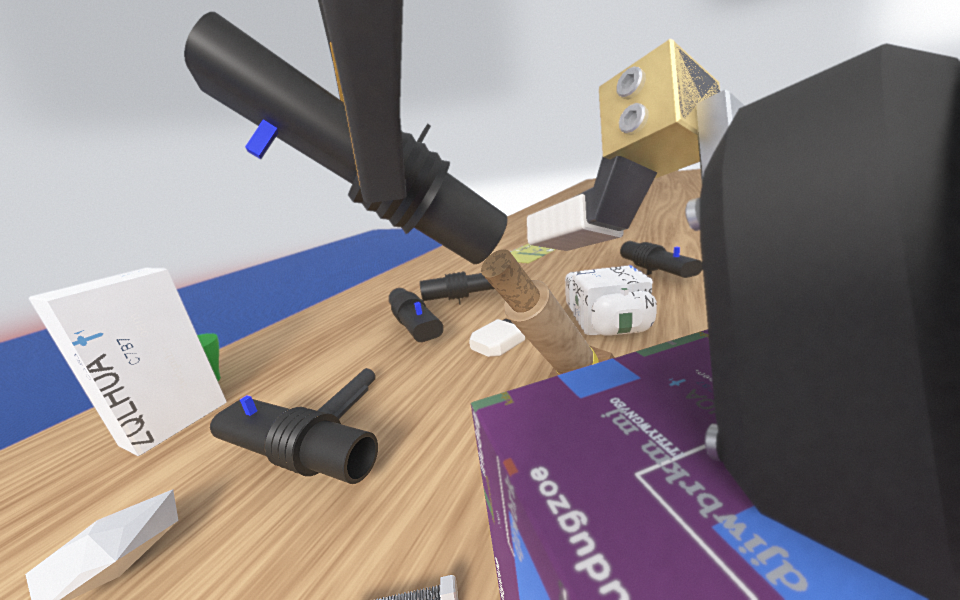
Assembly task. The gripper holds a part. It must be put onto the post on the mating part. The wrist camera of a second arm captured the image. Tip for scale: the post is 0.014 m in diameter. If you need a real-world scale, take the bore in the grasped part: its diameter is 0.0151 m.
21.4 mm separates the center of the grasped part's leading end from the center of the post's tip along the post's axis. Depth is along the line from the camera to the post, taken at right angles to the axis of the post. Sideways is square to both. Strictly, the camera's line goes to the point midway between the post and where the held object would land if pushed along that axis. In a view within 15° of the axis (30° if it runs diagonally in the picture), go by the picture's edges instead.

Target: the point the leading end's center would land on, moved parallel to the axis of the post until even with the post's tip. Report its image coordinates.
x=520, y=280
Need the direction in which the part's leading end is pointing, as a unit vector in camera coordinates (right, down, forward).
[0.80, 0.46, 0.37]
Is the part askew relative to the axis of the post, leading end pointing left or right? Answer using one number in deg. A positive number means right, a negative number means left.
18
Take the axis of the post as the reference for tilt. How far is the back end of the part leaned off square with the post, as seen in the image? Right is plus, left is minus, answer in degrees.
-18°
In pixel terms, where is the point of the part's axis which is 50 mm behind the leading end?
x=337, y=139
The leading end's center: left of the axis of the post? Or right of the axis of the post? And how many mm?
Right, 3 mm
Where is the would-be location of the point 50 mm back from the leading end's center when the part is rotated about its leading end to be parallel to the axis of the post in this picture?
x=374, y=90
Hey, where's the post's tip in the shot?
x=496, y=263
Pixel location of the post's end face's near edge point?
x=502, y=271
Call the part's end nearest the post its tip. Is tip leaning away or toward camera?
toward
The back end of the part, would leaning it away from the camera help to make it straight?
No
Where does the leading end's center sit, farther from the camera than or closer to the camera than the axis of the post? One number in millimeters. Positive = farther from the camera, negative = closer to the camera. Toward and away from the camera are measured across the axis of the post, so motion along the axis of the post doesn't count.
-17
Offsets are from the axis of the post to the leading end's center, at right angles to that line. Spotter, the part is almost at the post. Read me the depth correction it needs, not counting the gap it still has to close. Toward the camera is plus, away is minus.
-17 mm
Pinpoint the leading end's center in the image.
x=489, y=239
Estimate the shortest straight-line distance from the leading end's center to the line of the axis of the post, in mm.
17 mm
